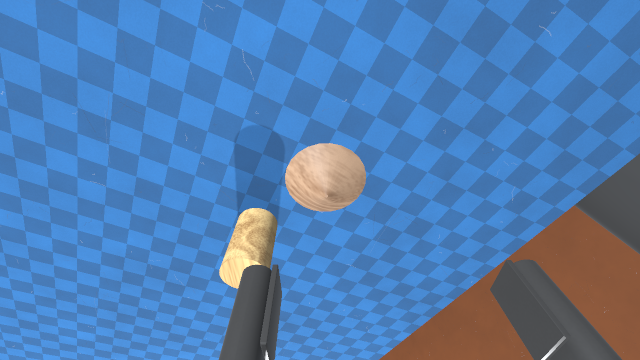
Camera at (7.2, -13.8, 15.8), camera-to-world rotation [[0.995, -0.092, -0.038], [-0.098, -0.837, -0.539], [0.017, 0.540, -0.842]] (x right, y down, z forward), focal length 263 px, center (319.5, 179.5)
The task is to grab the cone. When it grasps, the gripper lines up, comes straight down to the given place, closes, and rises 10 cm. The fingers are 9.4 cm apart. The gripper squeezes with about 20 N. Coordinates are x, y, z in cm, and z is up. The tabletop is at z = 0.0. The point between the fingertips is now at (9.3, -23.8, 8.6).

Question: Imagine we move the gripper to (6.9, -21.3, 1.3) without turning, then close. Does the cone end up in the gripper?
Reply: No
